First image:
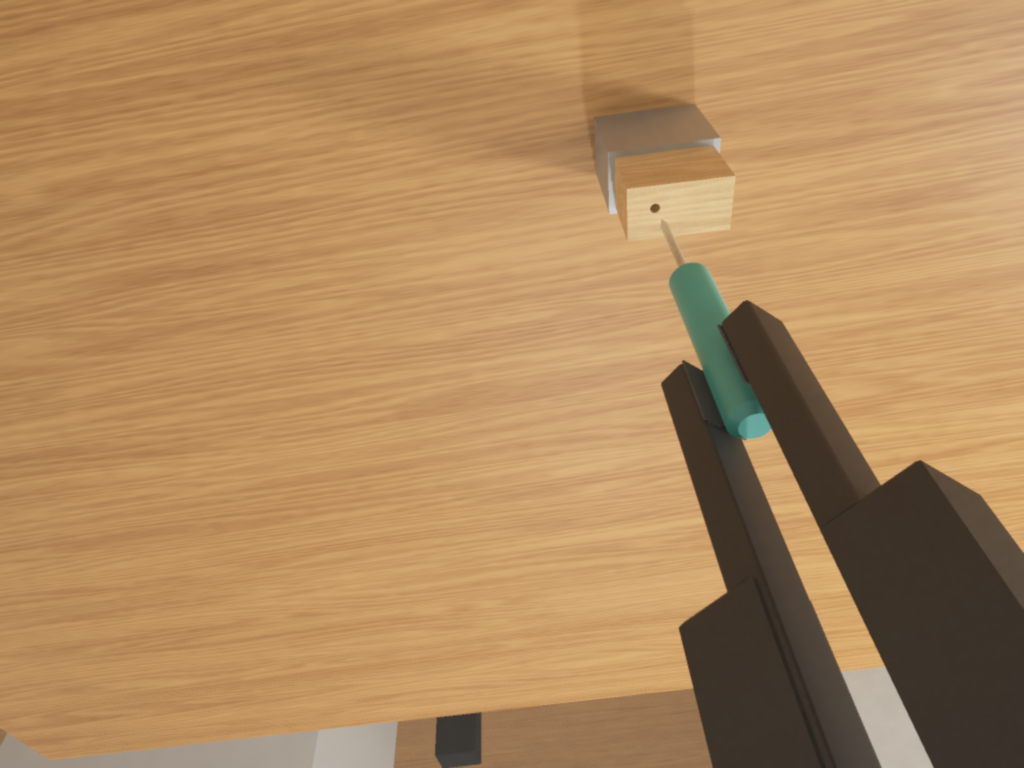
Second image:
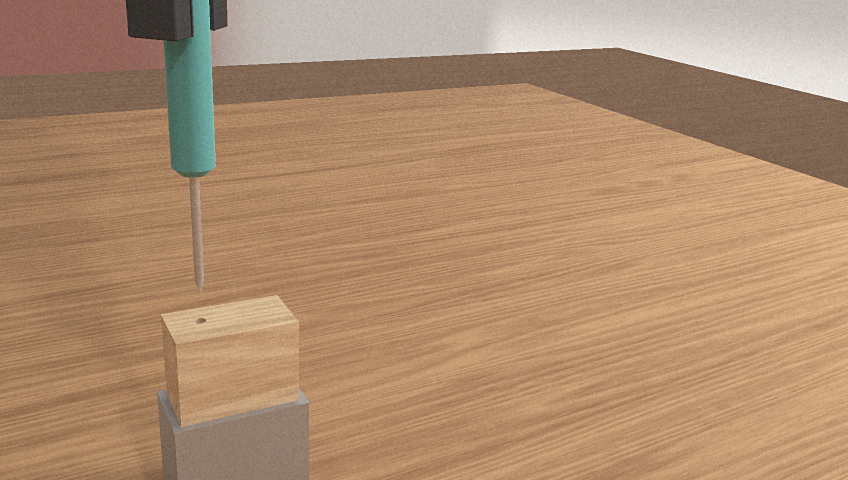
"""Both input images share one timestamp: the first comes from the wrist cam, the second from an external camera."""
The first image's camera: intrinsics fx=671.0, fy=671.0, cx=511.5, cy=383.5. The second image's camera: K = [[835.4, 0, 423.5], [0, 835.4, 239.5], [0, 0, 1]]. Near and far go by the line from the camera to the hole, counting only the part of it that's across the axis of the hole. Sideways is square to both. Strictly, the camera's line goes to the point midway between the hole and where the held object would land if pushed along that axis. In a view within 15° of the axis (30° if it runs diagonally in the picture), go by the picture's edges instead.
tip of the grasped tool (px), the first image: (661, 220)
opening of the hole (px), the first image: (655, 208)
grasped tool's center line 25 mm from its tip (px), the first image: (680, 260)
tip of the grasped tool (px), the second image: (199, 292)
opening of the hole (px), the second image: (200, 320)
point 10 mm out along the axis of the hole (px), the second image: (198, 287)
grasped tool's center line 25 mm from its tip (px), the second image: (195, 205)
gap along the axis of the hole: 8.5 mm
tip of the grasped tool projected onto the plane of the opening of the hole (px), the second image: (201, 320)
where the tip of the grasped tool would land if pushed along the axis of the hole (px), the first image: (656, 208)
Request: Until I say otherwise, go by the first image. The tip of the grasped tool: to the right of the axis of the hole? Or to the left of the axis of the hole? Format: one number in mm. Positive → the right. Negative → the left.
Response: +0.4
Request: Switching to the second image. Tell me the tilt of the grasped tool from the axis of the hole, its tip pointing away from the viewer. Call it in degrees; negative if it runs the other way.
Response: 0
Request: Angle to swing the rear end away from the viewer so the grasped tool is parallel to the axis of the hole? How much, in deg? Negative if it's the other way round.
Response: 0
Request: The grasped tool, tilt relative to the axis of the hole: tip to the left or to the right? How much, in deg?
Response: 0°
